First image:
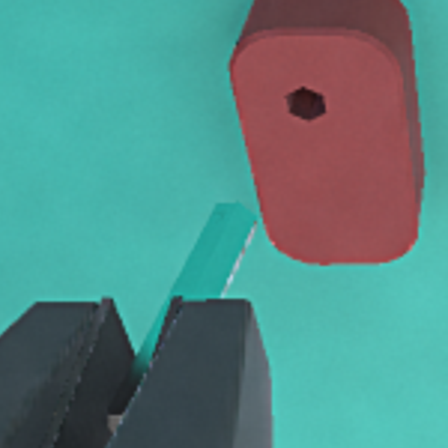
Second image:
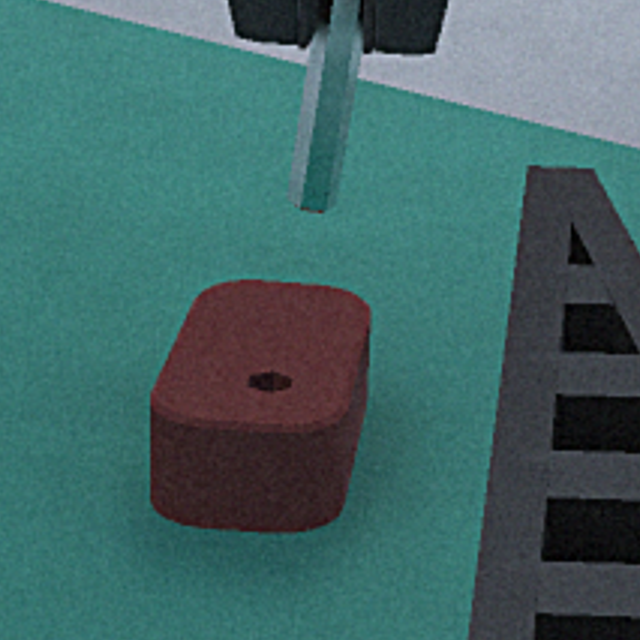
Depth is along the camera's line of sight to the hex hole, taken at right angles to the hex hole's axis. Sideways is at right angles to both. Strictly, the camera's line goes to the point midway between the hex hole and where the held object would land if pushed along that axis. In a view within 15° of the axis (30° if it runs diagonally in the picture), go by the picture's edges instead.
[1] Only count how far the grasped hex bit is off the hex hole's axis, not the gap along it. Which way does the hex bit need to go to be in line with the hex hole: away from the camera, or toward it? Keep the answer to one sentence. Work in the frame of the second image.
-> It needs to go away from the camera.

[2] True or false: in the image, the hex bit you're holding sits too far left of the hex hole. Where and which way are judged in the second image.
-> False

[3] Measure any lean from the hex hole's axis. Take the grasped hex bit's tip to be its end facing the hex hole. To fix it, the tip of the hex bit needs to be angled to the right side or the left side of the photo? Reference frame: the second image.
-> It needs to be angled to the right side.

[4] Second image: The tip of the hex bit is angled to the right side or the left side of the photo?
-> It is angled to the left side.

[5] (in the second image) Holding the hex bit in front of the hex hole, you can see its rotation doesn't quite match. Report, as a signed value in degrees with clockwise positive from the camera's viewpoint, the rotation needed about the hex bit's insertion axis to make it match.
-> -19 degrees
